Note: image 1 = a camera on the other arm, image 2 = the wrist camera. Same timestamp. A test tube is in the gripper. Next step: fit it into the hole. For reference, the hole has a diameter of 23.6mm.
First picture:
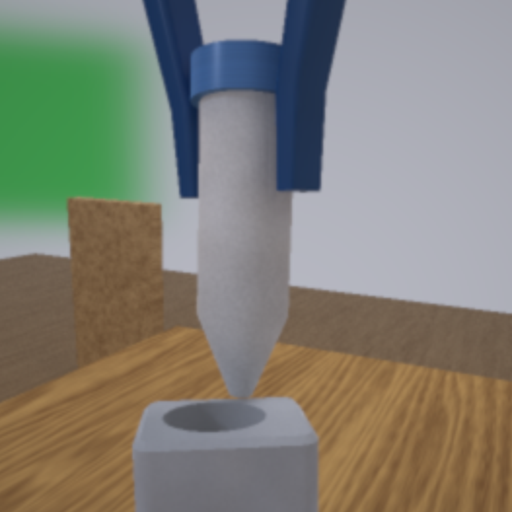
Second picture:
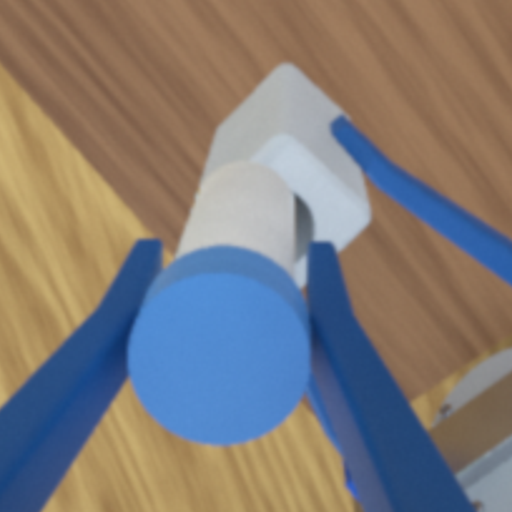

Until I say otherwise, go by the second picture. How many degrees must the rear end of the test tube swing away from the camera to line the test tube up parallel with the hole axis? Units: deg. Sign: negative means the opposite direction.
+3

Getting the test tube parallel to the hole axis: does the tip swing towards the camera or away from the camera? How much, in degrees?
Towards, 3°

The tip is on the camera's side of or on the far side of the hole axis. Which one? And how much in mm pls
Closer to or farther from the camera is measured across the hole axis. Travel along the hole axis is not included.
Camera's side, 13 mm

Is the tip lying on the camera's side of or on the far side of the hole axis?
Camera's side

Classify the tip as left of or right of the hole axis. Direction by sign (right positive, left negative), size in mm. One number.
-6
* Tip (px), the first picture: (240, 394)
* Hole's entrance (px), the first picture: (214, 415)
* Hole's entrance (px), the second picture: (269, 228)
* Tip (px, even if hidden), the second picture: (250, 179)
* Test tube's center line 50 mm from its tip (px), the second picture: (234, 269)
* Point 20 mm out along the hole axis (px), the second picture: (266, 268)
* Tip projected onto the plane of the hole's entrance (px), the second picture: (250, 177)
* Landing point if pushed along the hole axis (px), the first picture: (240, 399)
